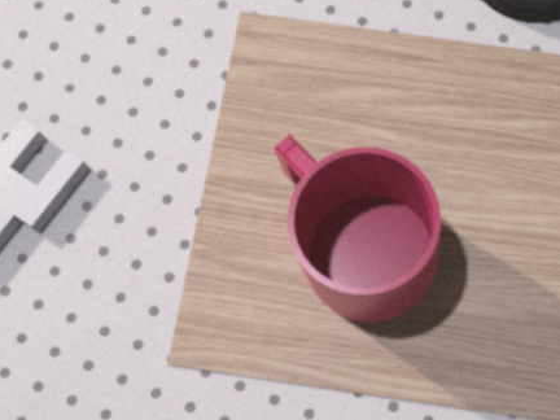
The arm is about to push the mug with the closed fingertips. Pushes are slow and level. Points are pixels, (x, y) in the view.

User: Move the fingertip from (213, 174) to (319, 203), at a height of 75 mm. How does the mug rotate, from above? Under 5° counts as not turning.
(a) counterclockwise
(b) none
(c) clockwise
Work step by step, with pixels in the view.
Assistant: In the view, it goes mostly right.
The center of mass is at (361, 234). Projected to the push's height, it's at (356, 214).
The push's line passes through the center of mass.
Pushing right, through the center of mass, slides it with almost no turn.
Answer: b
